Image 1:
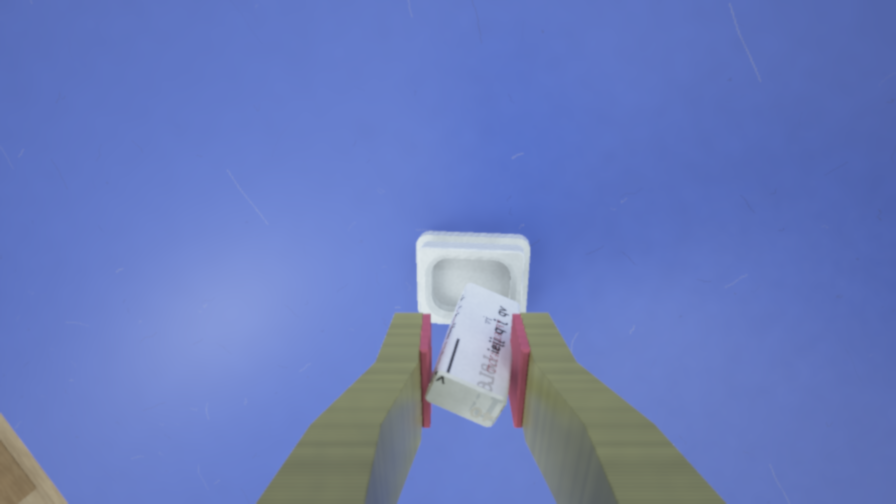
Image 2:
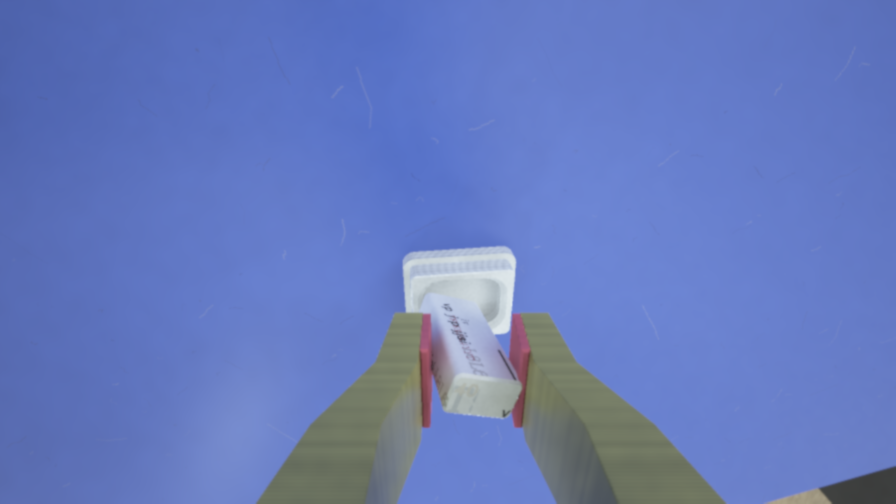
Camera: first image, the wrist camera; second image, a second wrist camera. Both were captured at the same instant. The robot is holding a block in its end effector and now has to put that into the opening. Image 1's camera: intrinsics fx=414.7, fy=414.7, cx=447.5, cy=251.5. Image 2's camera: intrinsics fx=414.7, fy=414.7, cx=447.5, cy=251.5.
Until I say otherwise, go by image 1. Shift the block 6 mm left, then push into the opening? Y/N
No. Tilt the block's back end 5 deg right and 9 deg to the near side, pivoting on its tip. Turn it 21 deg counterclockwise, as seen from its back end. Then make that move, and guide it straight in.
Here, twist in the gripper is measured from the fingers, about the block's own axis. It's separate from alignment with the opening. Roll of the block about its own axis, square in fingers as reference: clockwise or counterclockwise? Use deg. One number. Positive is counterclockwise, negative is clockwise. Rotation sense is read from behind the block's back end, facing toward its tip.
-19
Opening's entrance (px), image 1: (470, 289)
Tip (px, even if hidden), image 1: (487, 304)
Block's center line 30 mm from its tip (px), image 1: (470, 375)
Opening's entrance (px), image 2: (463, 307)
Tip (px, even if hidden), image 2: (446, 311)
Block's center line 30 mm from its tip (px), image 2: (474, 375)
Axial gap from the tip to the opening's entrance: 5 mm
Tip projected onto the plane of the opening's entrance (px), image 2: (444, 302)
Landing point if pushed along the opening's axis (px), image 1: (488, 298)
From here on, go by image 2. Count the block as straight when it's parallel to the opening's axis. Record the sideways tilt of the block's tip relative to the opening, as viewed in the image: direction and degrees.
Left, 7°
